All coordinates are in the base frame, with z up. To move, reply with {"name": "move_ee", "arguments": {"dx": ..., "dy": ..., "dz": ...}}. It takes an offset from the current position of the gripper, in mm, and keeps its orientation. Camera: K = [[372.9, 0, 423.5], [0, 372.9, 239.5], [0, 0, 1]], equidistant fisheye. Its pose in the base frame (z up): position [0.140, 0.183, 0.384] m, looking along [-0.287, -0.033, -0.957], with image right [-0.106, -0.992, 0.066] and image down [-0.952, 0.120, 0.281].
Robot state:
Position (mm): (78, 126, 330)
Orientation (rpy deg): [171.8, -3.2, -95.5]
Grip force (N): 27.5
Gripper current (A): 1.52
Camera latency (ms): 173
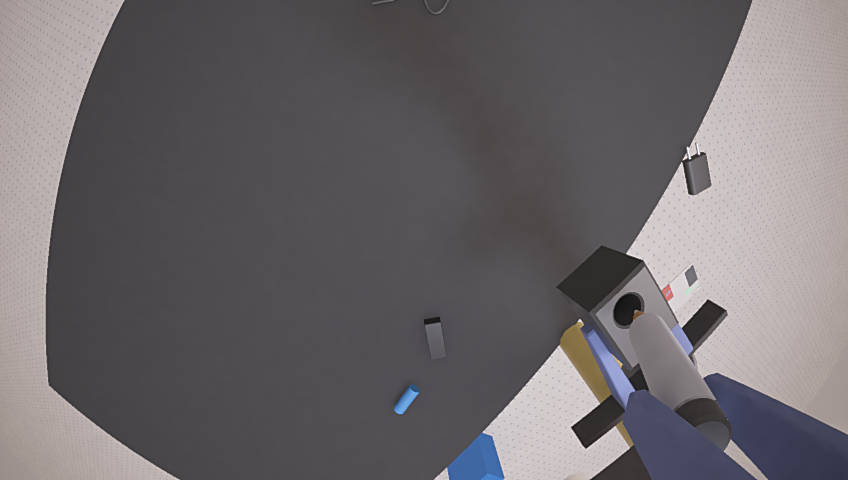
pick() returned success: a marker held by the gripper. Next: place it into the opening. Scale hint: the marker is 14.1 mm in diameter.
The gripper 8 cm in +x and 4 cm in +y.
{"name": "move_ee", "arguments": {"dx": 80, "dy": 40, "dz": 0}}

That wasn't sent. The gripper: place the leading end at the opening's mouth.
{"name": "move_ee", "arguments": {"dx": -3, "dy": 0, "dz": -6}}
